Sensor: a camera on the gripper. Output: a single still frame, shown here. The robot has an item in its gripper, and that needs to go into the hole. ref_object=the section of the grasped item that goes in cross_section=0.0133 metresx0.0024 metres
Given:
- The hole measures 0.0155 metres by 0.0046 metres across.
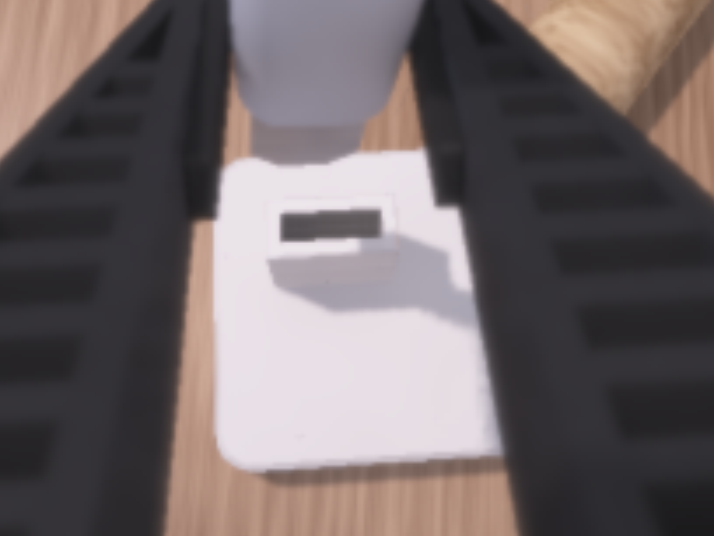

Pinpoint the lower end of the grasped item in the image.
[302, 161]

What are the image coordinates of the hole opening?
[331, 225]

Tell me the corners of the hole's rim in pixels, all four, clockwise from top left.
[279, 212], [381, 207], [383, 237], [280, 242]

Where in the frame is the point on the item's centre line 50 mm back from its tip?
[319, 17]

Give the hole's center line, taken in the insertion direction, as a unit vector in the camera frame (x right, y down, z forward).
[-0.04, 0.34, 0.94]

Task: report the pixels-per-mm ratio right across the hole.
6.6

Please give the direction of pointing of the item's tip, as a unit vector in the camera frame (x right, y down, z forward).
[-0.11, 0.34, 0.94]

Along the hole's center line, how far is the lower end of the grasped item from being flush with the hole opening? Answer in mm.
Can't tell exactly when looking along the axis: roughly 11 to 30 mm. A side view would help.

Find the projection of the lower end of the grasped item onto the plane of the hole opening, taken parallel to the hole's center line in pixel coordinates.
[307, 207]

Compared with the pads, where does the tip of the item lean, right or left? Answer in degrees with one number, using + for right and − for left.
-4

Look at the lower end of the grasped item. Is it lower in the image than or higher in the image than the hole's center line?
Higher

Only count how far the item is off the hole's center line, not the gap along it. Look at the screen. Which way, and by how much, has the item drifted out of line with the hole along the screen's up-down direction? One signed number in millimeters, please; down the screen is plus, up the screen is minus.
-2.6 mm

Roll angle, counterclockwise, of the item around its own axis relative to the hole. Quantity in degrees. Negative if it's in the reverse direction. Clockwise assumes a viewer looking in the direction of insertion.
0

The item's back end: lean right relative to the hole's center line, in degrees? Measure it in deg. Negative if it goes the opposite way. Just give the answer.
4

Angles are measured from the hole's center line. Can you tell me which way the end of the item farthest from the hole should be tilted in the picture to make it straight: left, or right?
Left

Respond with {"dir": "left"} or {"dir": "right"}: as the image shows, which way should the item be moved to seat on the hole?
{"dir": "right"}

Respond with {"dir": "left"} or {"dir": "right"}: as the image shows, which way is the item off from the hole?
{"dir": "left"}
